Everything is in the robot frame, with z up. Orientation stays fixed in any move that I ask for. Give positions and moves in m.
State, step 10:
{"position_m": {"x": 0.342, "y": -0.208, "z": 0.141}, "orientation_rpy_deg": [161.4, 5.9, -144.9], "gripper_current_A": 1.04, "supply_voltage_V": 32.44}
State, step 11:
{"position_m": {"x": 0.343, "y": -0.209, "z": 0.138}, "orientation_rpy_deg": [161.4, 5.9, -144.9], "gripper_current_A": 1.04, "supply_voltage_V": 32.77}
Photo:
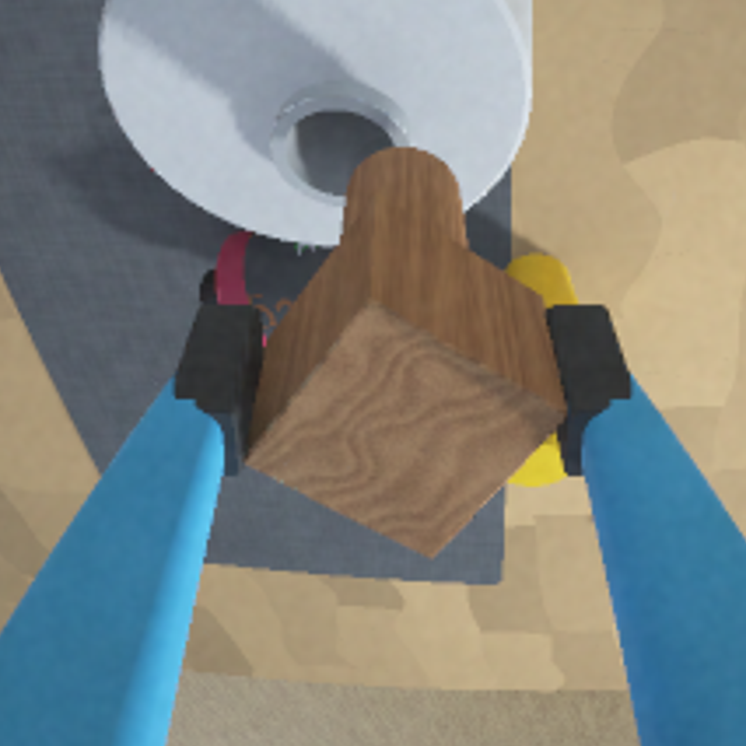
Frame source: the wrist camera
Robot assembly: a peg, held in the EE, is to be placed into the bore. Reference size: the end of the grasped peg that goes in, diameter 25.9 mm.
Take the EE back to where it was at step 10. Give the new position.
{"x": 0.342, "y": -0.208, "z": 0.141}
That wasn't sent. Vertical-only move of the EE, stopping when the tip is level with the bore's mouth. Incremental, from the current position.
{"x": 0.000, "y": 0.000, "z": -0.010}
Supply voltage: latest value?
32.77 V
